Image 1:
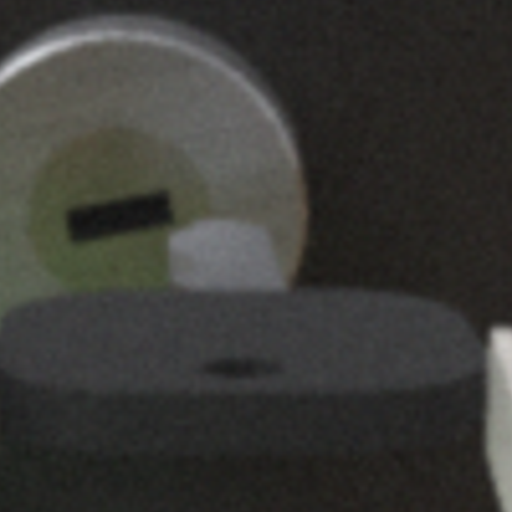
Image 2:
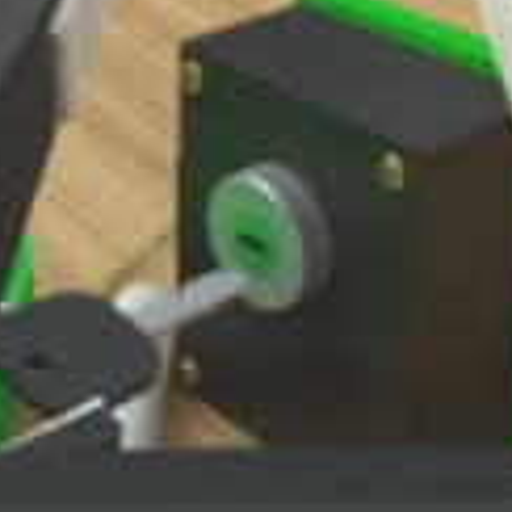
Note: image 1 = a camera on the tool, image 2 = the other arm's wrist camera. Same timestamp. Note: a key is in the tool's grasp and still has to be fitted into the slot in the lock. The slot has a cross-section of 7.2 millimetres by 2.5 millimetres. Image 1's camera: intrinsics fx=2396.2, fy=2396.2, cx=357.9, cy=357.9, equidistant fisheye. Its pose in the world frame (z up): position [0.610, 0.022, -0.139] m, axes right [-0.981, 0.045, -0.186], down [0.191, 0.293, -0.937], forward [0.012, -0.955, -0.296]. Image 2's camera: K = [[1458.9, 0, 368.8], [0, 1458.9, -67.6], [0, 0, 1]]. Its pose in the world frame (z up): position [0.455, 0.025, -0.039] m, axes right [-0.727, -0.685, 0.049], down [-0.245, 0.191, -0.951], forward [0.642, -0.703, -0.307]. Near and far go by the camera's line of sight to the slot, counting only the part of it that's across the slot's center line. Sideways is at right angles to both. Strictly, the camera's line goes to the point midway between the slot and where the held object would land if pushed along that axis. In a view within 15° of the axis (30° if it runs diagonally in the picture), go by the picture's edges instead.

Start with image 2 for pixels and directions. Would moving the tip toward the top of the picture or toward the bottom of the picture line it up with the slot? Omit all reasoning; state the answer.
up
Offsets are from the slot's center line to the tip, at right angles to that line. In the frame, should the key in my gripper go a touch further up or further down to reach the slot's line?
up
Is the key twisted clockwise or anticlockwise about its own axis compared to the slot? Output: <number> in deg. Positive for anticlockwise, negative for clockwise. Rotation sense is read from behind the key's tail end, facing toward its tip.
-11.9
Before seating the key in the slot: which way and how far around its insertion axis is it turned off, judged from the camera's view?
clockwise 11.9°
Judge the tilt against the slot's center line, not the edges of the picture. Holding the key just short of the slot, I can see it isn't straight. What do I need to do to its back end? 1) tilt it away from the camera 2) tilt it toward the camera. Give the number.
1
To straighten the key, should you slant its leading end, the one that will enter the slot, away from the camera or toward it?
toward
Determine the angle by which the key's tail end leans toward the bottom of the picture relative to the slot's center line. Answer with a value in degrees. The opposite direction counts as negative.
-0.7
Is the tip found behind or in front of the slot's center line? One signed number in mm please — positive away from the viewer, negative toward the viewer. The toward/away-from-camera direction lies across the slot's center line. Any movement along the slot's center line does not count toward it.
-4.9
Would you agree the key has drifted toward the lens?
Yes
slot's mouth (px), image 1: (119, 217)
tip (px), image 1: (212, 234)
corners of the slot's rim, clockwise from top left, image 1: (63, 210), (167, 189), (175, 224), (71, 245)
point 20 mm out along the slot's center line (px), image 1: (102, 296)
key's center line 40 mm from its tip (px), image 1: (239, 378)
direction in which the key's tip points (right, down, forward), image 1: [-0.09, -0.22, 0.97]
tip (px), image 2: (240, 276)
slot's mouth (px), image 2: (253, 243)
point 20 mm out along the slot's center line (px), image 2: (166, 283)
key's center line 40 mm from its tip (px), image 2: (56, 361)
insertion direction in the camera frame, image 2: [0.69, -0.19, 0.70]
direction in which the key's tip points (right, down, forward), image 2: [0.64, -0.15, 0.76]
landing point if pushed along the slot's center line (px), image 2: (277, 258)
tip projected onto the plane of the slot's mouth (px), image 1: (214, 202)
